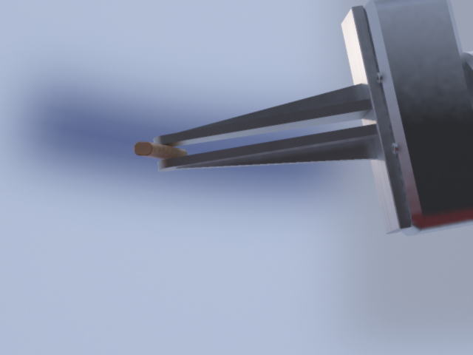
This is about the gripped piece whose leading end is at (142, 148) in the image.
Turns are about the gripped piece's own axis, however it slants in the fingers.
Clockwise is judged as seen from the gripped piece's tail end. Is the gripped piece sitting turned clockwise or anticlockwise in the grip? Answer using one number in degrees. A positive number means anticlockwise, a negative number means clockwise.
16
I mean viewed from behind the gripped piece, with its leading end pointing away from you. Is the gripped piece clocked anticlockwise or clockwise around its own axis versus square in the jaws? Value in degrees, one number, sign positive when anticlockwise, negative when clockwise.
16
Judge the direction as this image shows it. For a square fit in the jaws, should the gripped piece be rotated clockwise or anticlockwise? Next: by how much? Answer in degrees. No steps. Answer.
16° anticlockwise
